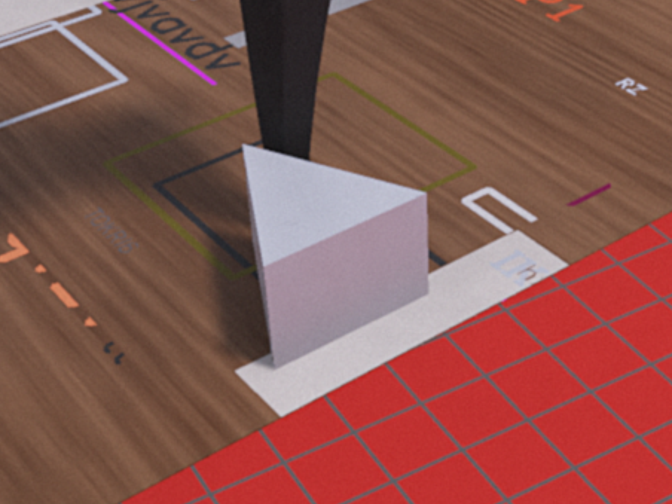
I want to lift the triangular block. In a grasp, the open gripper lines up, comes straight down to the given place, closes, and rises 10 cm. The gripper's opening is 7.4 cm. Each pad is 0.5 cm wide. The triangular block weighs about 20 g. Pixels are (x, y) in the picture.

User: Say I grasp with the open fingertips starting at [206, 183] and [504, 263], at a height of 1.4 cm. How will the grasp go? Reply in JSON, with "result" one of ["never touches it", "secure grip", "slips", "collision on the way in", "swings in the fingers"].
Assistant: {"result": "secure grip"}
